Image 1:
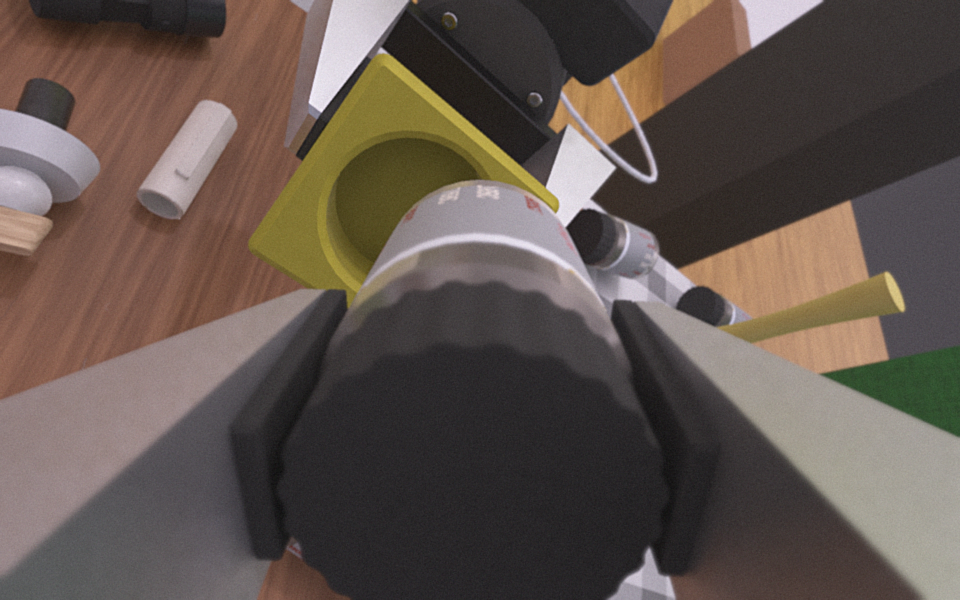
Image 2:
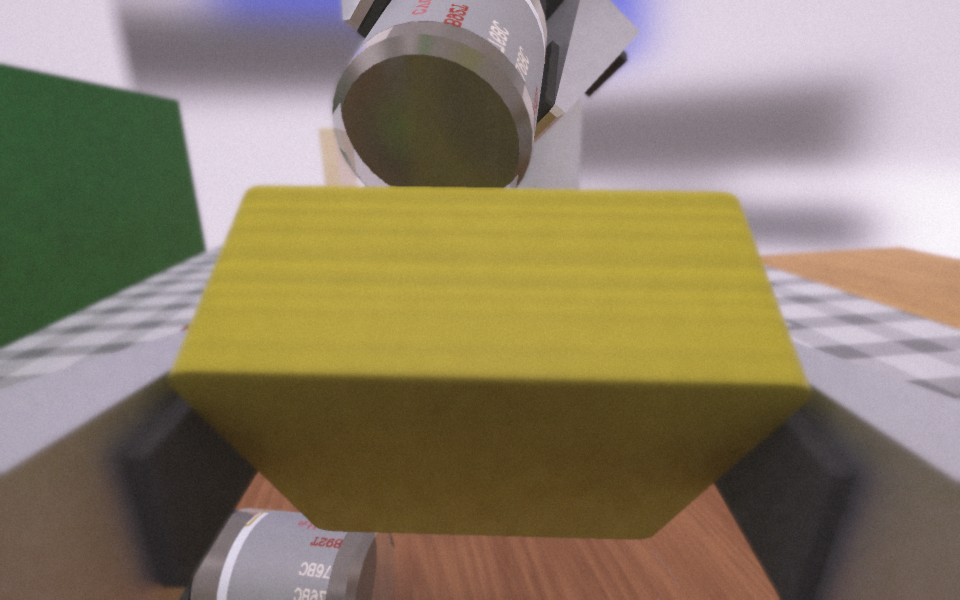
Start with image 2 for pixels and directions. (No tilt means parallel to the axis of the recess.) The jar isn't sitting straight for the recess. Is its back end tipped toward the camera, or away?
Away
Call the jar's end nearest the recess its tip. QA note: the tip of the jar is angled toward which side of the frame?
Left
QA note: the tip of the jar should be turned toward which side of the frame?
Right
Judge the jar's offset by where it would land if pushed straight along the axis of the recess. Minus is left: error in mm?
-10.2 mm
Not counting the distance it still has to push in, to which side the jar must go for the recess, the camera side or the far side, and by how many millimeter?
To the far side, 5.7 mm.
